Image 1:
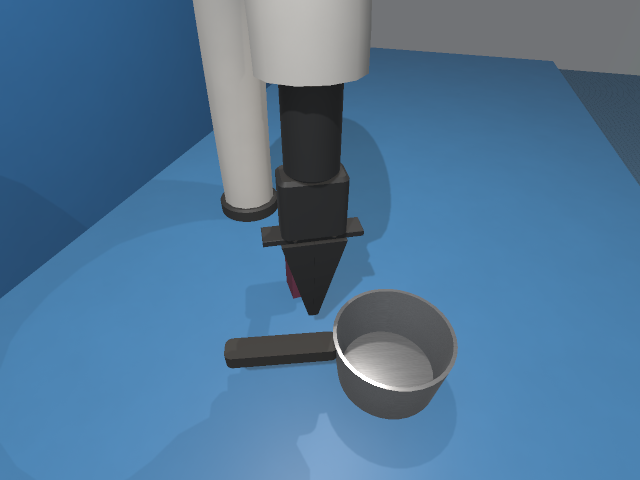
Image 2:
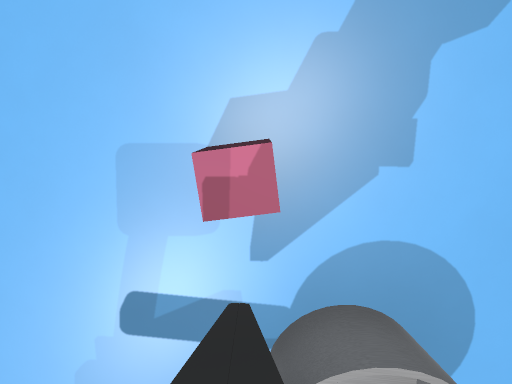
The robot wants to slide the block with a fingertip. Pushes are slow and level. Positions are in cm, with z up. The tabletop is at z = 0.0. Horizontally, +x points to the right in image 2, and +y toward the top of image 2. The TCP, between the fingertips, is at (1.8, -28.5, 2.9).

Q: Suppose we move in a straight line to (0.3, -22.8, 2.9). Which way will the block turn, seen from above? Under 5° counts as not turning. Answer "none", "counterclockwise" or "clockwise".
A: clockwise

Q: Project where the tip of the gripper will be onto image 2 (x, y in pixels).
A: (206, 201)
